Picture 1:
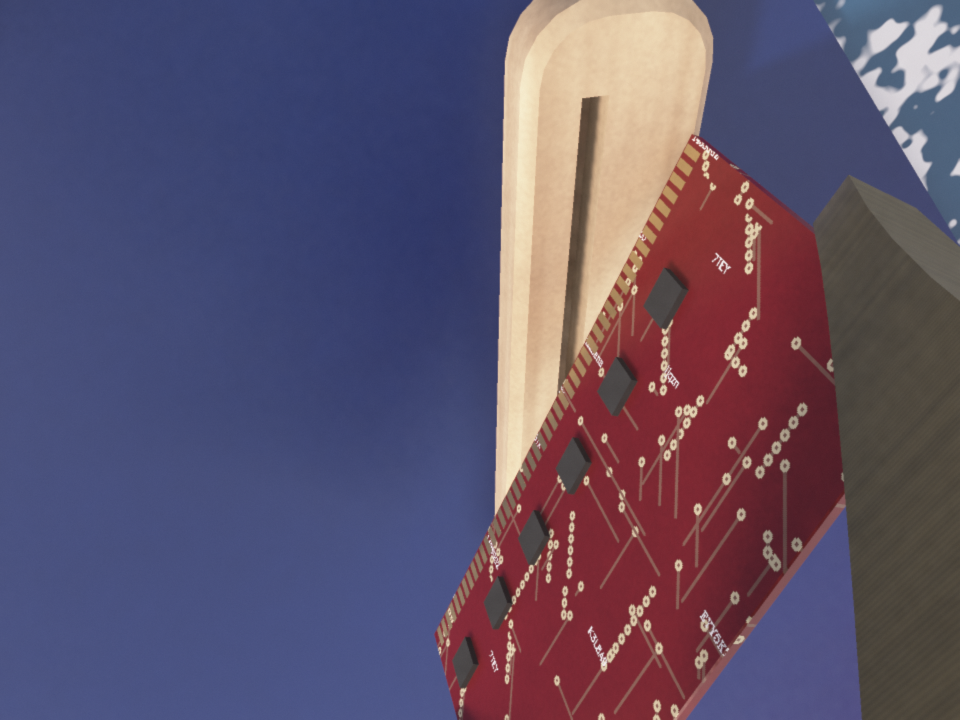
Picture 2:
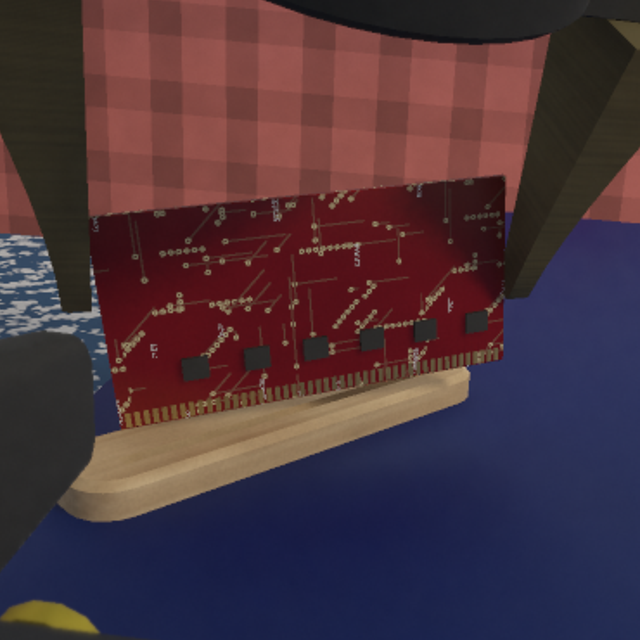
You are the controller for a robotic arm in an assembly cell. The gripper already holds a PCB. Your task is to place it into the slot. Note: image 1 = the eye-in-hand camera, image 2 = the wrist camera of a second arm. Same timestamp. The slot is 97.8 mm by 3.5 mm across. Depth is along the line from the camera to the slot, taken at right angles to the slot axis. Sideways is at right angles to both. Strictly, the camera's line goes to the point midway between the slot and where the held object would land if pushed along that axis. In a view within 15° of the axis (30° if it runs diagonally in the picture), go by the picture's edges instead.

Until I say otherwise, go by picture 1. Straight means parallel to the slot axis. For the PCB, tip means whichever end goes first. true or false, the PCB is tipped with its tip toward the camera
false
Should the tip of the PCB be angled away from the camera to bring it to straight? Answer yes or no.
no
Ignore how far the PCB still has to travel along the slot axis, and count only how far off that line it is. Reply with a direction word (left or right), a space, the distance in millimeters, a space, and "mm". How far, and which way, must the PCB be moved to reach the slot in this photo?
right 5.4 mm
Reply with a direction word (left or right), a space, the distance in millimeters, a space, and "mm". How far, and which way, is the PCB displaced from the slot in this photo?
left 5.4 mm
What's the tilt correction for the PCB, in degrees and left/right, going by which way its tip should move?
2° right
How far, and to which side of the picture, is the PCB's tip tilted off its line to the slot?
2° to the left
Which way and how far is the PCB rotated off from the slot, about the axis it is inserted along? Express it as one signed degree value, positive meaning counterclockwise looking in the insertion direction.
-24°
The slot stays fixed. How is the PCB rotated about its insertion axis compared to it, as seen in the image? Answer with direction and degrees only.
clockwise 24 degrees
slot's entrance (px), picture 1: [568, 385]
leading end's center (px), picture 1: [546, 423]
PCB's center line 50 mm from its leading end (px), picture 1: [689, 702]
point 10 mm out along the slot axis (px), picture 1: [589, 430]
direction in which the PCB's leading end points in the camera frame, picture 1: [-0.26, -0.56, 0.79]
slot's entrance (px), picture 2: [308, 405]
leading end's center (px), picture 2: [326, 390]
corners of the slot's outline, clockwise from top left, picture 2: [120, 457], [437, 363], [446, 367], [128, 463]
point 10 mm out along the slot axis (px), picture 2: [309, 369]
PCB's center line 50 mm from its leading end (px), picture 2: [312, 195]
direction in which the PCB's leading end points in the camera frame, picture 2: [-0.01, 0.92, 0.39]
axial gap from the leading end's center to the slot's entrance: 5.5 mm
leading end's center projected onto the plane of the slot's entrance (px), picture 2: [325, 411]
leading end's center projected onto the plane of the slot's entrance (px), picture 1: [536, 398]
